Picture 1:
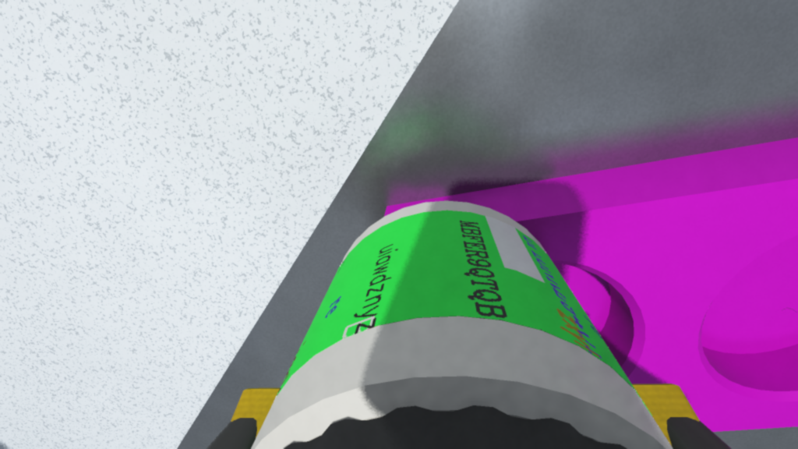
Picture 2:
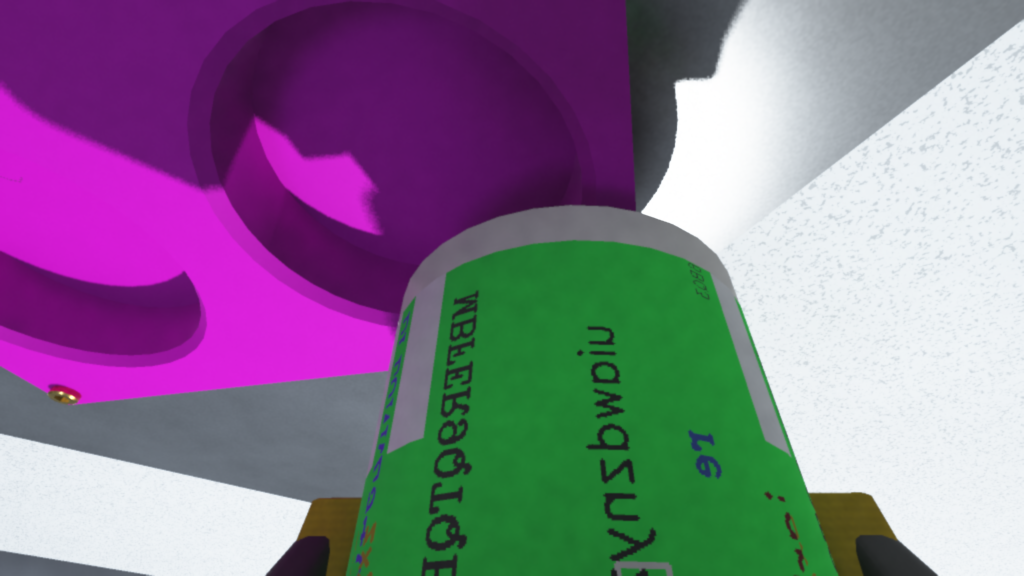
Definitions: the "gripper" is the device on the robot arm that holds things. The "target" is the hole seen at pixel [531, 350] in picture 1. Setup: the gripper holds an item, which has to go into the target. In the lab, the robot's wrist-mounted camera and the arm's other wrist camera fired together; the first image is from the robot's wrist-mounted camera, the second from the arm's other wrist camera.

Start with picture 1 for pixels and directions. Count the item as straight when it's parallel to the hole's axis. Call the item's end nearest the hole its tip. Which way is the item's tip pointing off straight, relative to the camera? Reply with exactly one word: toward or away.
away

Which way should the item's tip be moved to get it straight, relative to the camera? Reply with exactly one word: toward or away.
toward

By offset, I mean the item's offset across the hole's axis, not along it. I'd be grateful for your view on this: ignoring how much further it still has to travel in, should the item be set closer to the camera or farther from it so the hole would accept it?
farther

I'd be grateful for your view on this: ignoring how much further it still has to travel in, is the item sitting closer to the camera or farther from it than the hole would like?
closer

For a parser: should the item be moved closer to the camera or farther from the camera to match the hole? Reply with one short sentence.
It should be moved farther from the camera.

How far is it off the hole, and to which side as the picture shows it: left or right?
20.2 mm to the left
